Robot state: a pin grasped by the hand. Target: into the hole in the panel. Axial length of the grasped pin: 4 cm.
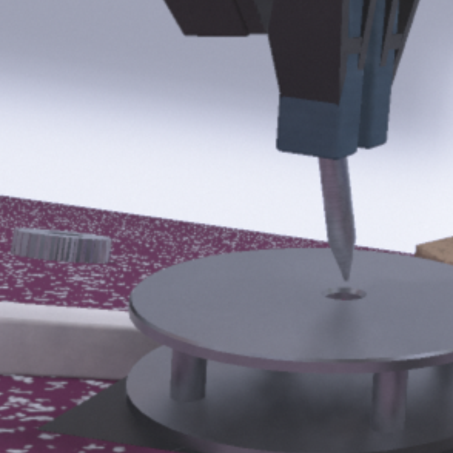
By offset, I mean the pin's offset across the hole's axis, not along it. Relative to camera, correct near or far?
Near
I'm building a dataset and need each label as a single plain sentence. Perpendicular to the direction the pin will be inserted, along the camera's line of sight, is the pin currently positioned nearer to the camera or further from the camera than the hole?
It is positioned further from the camera.
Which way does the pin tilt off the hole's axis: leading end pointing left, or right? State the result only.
right
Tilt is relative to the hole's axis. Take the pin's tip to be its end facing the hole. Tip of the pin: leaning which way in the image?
Right
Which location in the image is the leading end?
(346, 281)
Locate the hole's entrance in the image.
(344, 293)
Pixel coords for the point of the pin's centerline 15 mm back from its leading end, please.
(336, 190)
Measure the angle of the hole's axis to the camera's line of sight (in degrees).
73°
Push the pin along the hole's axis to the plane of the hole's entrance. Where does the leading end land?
(346, 290)
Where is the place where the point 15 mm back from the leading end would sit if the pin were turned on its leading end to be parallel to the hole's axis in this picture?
(352, 190)
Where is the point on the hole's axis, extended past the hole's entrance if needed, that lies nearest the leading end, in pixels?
(344, 283)
